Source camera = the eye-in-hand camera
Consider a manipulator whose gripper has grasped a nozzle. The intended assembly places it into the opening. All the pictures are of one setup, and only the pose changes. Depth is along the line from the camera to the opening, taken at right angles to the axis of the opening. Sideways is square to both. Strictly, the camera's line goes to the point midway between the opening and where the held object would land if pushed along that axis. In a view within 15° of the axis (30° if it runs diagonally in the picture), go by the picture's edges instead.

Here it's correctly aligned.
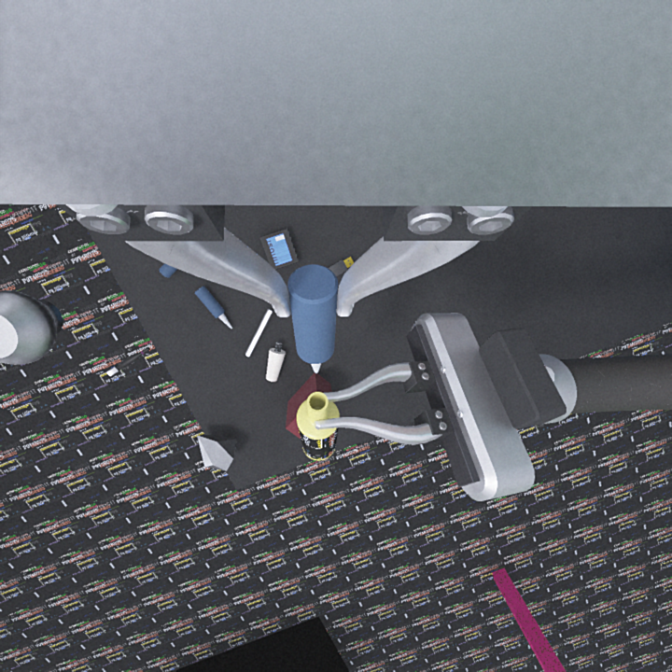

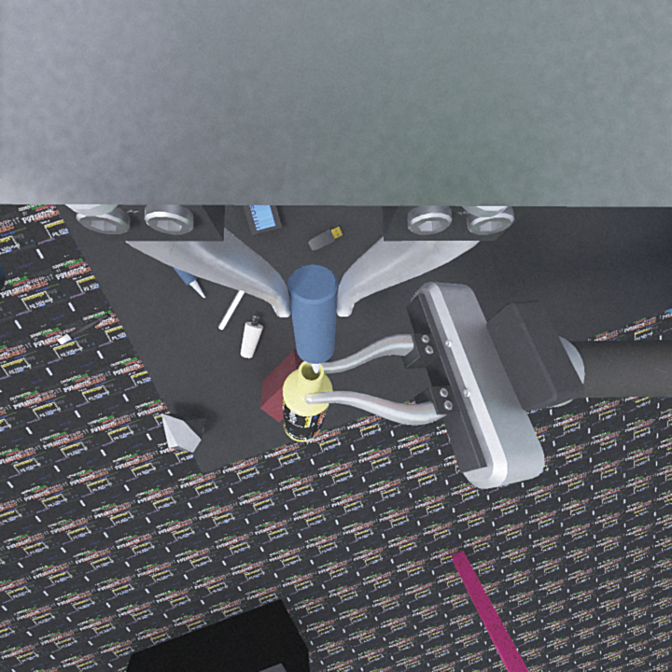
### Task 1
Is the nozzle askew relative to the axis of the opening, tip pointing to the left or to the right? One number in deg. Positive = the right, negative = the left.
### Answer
5.5

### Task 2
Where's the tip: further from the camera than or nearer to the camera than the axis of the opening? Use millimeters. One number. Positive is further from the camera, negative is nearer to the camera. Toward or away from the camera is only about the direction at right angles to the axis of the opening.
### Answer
-2

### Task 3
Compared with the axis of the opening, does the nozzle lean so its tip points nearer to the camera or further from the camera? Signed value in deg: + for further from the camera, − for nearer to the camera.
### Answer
-1.3

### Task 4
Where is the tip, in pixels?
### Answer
(316, 371)

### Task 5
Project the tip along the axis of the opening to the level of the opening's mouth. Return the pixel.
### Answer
(315, 375)

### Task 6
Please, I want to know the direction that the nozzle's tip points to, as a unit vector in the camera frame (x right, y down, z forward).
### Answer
[-0.03, 0.50, 0.87]

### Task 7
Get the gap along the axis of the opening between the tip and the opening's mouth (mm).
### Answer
5

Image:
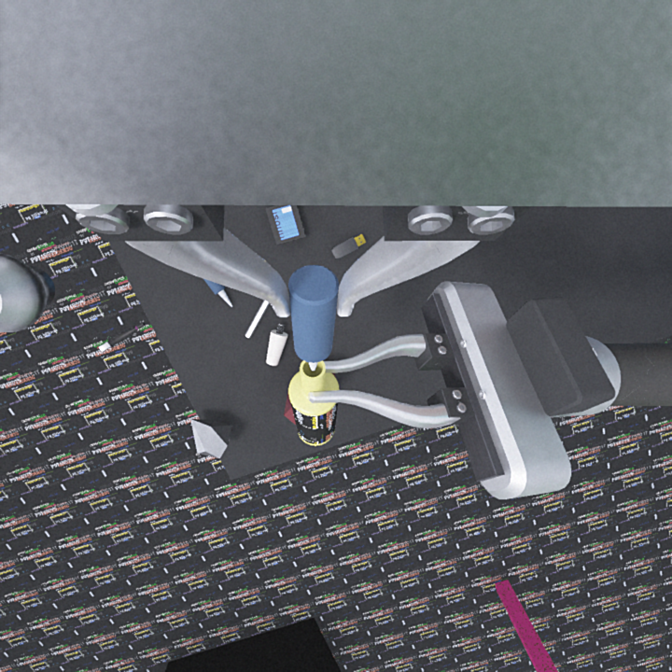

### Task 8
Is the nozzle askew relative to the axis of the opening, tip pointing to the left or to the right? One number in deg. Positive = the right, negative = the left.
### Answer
-1.4

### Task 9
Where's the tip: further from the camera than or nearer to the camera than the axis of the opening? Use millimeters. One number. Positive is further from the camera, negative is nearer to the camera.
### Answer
-1

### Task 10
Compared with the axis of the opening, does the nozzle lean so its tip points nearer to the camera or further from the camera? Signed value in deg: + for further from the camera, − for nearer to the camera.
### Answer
1.4

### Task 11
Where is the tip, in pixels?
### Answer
(313, 368)

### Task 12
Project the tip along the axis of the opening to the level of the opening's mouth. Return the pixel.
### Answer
(313, 370)

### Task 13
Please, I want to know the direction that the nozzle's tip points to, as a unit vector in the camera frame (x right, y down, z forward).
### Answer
[-0.06, 0.48, 0.88]

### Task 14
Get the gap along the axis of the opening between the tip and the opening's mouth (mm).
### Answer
2

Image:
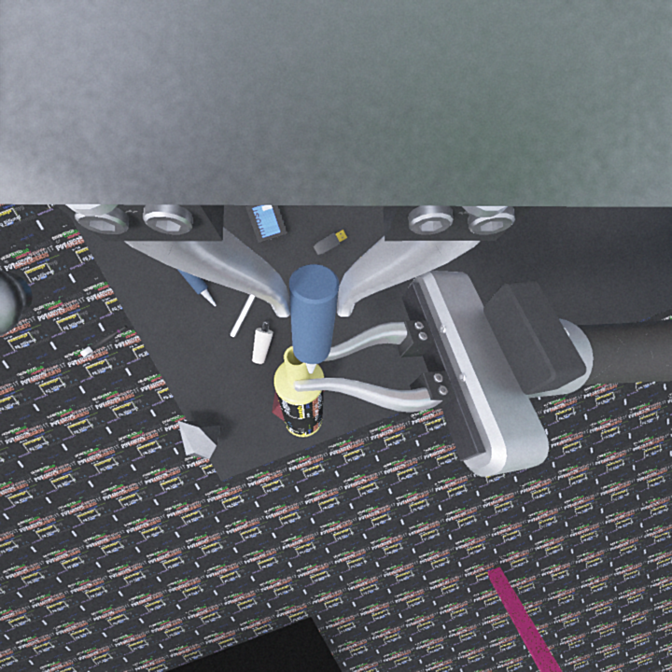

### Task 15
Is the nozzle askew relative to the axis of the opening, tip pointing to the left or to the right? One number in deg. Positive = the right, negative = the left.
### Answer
-1.9

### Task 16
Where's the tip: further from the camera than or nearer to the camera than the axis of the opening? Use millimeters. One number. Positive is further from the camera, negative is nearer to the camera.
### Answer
-10

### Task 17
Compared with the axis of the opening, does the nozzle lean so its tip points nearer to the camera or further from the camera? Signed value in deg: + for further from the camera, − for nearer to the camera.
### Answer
0.0

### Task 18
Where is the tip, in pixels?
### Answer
(310, 371)

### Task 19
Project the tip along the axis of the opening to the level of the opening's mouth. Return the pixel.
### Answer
(310, 373)

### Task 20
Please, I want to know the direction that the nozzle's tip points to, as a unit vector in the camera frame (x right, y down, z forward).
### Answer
[-0.08, 0.50, 0.86]

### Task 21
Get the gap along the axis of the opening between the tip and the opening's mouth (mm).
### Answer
3

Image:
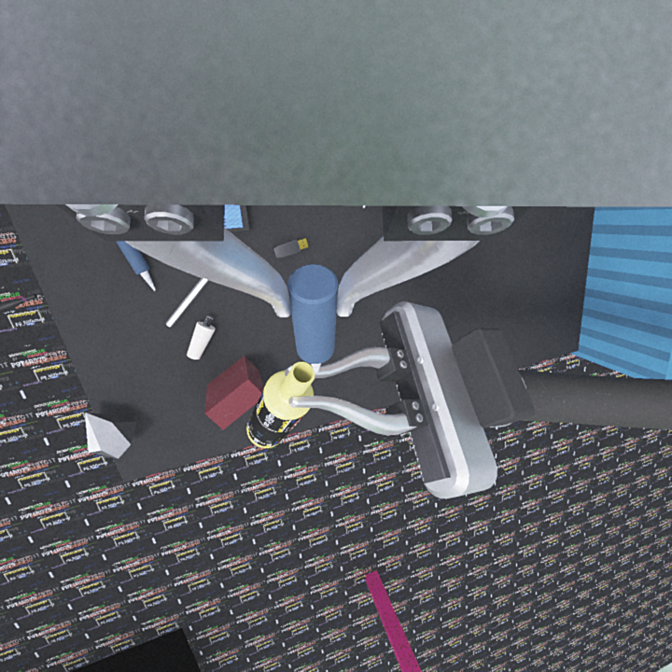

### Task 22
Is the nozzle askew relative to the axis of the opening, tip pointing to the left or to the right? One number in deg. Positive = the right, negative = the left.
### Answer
17.7

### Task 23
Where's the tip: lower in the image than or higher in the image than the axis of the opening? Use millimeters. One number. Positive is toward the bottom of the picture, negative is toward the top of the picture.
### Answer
1

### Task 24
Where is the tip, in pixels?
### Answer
(316, 371)

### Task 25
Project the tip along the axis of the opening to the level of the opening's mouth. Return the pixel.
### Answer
(312, 376)

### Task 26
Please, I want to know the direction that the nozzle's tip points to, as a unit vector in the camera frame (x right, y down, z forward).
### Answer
[-0.03, 0.50, 0.87]

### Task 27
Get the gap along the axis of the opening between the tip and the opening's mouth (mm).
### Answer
7

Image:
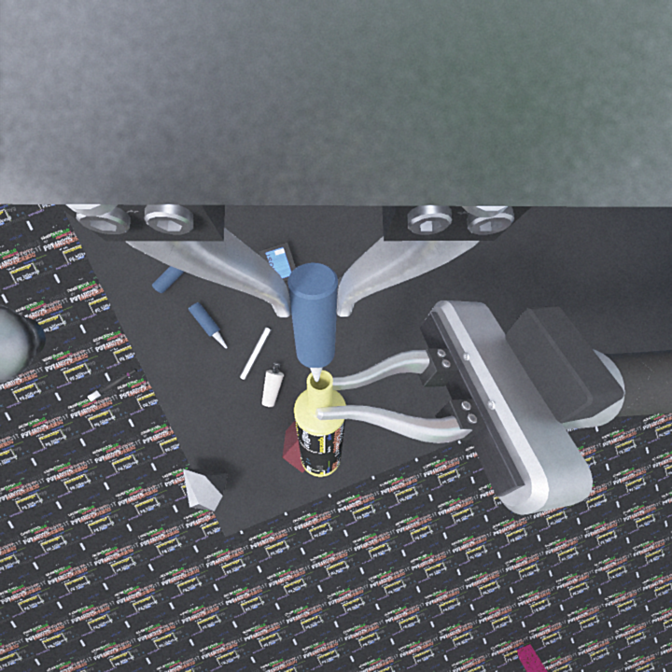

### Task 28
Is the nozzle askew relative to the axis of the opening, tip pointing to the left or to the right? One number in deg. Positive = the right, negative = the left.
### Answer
0.4

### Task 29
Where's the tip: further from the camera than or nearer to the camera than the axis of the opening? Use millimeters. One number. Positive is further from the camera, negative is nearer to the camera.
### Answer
0

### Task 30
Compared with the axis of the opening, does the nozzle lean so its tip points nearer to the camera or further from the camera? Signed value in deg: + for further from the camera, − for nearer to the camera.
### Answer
3.5

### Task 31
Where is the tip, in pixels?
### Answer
(316, 379)

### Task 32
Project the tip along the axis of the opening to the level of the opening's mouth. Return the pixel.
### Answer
(316, 381)

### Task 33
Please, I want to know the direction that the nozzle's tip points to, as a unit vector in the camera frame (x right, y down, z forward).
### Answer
[-0.03, 0.57, 0.82]

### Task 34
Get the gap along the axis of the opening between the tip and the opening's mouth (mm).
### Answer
2

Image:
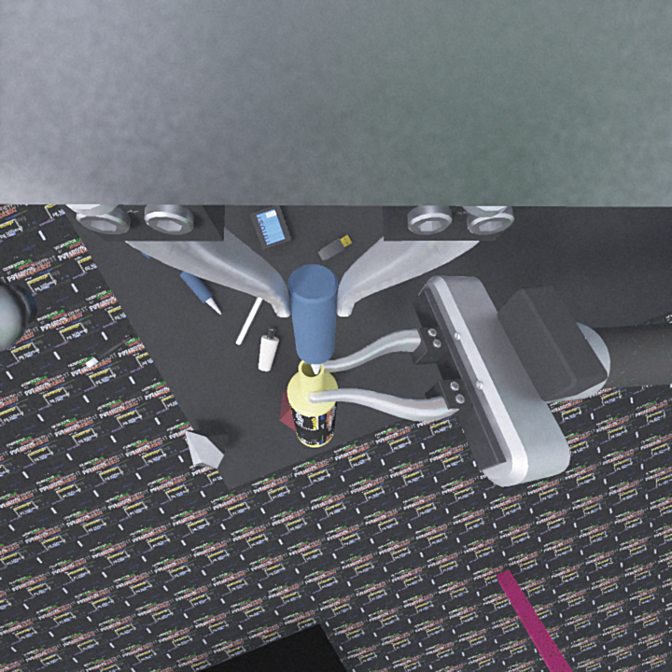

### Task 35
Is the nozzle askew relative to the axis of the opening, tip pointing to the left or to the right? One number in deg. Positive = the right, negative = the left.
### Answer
0.0

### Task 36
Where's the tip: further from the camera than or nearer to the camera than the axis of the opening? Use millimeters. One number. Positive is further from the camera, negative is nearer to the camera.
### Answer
-3

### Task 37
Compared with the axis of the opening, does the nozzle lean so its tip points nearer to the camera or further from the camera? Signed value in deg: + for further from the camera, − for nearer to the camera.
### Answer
0.0

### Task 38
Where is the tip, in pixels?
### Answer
(316, 372)

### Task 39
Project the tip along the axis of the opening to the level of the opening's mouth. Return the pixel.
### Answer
(316, 373)

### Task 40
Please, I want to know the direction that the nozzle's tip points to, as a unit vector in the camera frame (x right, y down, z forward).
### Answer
[-0.03, 0.51, 0.86]

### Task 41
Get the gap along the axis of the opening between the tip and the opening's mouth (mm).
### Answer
2

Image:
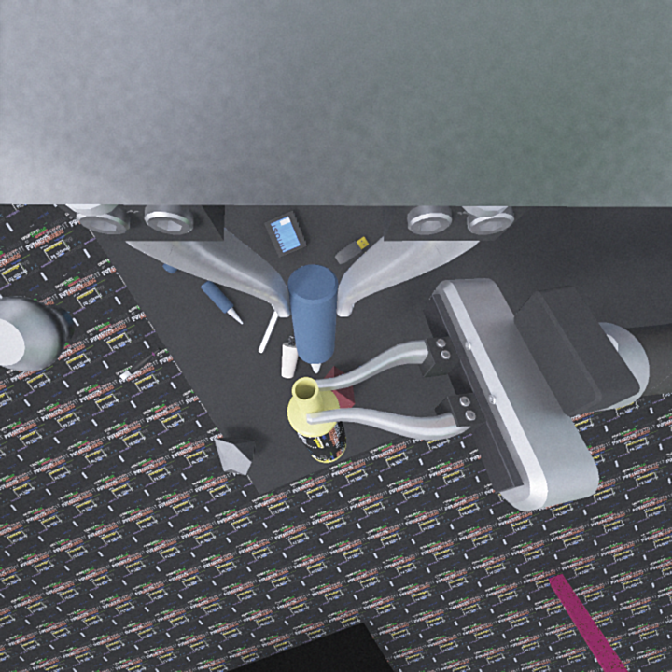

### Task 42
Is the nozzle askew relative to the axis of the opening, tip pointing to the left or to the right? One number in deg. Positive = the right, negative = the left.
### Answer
-5.9

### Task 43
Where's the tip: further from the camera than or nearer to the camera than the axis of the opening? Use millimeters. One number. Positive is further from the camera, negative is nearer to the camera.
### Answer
7

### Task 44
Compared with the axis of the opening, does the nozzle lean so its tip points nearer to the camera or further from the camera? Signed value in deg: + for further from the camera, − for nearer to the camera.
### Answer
2.3

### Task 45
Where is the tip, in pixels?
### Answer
(316, 371)

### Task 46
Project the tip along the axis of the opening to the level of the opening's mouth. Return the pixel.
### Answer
(316, 371)

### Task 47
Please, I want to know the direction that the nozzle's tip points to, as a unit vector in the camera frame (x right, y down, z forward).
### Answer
[-0.03, 0.50, 0.87]

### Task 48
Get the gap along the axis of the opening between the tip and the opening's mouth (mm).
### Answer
0
